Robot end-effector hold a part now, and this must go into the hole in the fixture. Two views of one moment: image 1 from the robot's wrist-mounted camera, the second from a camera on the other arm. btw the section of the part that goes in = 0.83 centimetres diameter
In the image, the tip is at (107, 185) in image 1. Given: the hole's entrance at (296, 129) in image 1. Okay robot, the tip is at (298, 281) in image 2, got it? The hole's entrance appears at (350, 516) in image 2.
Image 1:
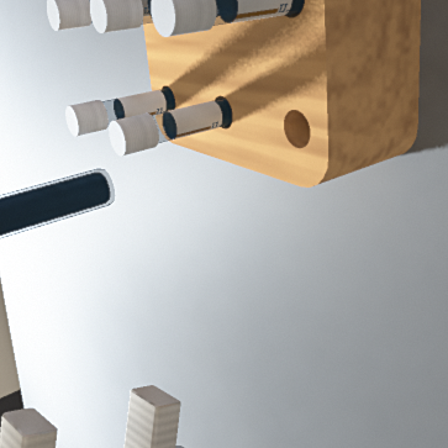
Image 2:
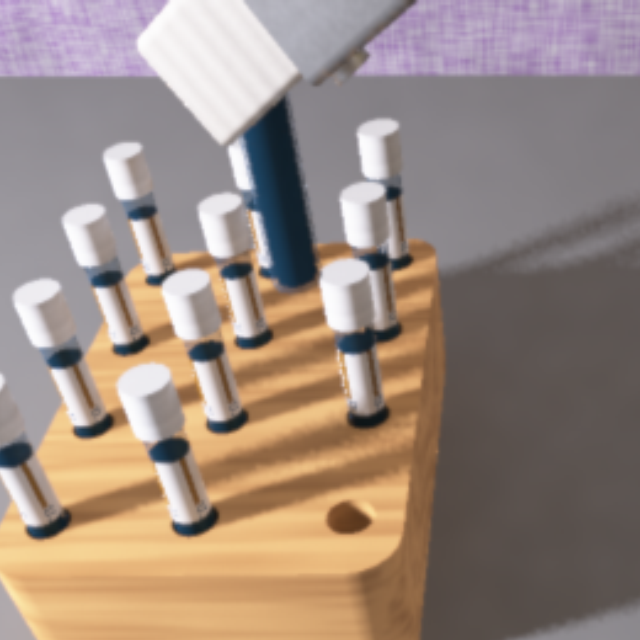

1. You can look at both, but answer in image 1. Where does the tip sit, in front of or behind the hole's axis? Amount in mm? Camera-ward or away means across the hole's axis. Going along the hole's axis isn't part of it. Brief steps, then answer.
Image 1: tip at (107, 185), hole at (296, 129)
Image 2: tip at (298, 281), hole at (350, 516)
Let g be the gap along the axis, d the offset away from image 1's camera, and s the offset downward in image 1
s ≈ 0.5 mm
In image 1 it looks 41.7 mm out along the axis: 0.77 g + 0.64 d = 41.7
In image 2 it looks -0.7 mm across the axis (right is positive): -1.0 d + 0.08 s = -0.7
Solving: g = 53.5 mm, d = 0.7 mm
So: Behind, 0.7 mm

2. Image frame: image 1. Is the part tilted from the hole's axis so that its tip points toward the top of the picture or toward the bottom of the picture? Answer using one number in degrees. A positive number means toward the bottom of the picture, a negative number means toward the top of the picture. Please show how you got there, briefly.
Tip at (107, 185)
20 mm back along its center line: (14, 212)
If it were straight, that would be at (14, 212)
The difference has a component of 0.0 px toward the top of the picture
At about 5.09 px/mm, that's 0.0 / 5.09 = 0.0 mm
Its tail end leans asin(0.0 / 20) = 0° that way
So: 0

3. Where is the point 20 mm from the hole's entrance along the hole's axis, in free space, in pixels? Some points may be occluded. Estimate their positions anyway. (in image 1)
(234, 146)

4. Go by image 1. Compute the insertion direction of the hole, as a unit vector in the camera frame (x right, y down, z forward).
[0.82, -0.26, 0.51]

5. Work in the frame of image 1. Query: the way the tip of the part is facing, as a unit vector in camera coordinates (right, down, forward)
[0.82, -0.26, 0.51]

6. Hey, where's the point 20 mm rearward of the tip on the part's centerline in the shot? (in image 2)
(272, 159)

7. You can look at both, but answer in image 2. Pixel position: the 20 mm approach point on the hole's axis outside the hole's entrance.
(334, 440)

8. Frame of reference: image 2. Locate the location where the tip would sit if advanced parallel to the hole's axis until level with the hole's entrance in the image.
(347, 519)

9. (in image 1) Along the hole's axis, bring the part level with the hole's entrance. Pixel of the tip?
(295, 131)

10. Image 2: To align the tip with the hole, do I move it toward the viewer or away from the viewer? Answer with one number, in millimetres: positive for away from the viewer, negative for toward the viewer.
+0.5

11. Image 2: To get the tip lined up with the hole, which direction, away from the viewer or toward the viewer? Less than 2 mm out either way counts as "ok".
ok

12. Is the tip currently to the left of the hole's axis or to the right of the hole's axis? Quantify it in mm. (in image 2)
Left, 0.7 mm
